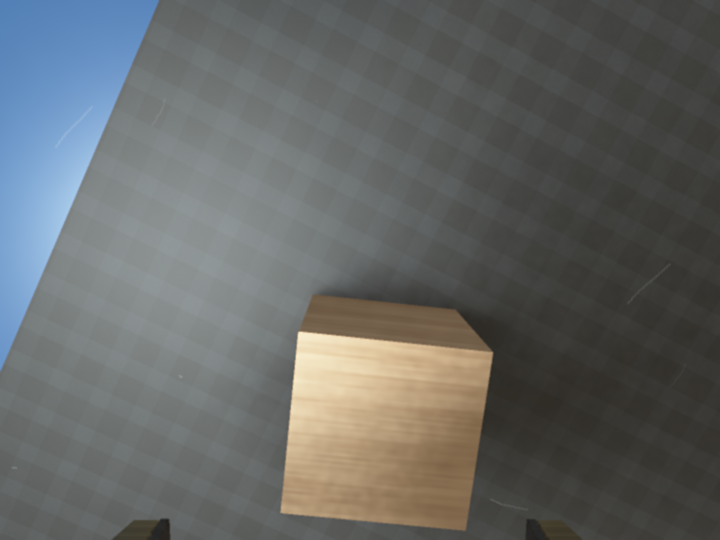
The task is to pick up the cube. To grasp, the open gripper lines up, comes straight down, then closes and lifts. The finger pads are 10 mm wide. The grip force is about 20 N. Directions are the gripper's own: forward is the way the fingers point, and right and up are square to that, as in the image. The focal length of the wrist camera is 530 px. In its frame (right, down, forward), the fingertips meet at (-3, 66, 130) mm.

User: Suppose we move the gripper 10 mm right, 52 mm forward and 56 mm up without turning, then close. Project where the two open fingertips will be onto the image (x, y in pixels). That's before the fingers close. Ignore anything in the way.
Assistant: (248, 276) and (513, 278)

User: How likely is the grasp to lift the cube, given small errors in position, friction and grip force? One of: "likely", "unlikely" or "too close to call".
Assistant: unlikely

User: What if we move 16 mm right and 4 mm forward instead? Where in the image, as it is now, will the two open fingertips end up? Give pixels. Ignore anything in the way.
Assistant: (240, 526) and (581, 526)
